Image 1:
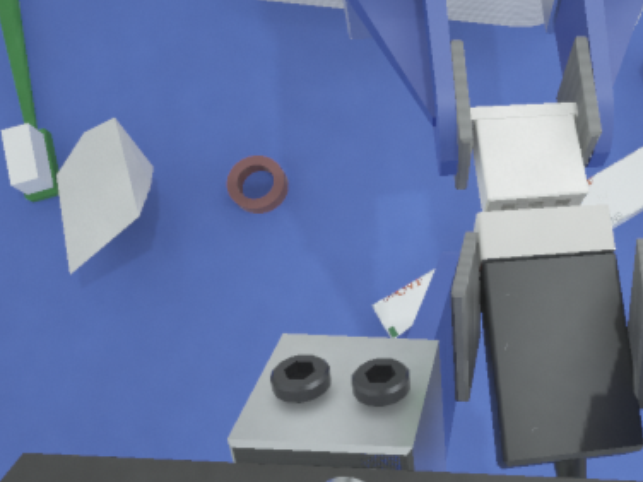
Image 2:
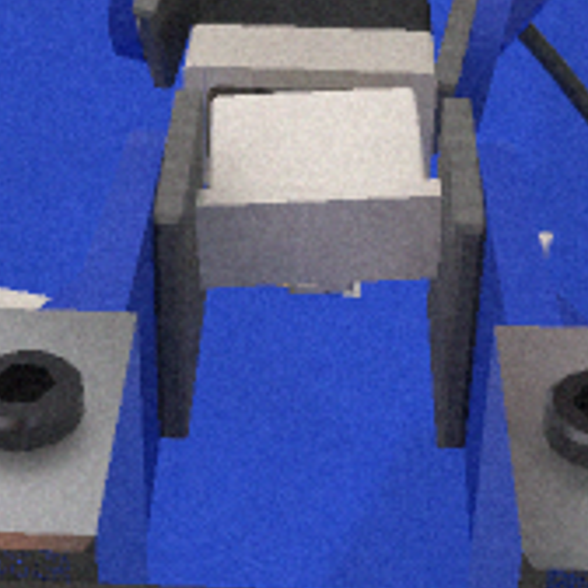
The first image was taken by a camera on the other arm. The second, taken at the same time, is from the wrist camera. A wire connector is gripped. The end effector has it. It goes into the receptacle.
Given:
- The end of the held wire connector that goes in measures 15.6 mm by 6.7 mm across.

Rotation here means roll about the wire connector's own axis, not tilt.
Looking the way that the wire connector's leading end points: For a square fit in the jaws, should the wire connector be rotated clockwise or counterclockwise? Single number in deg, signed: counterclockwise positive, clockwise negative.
-4
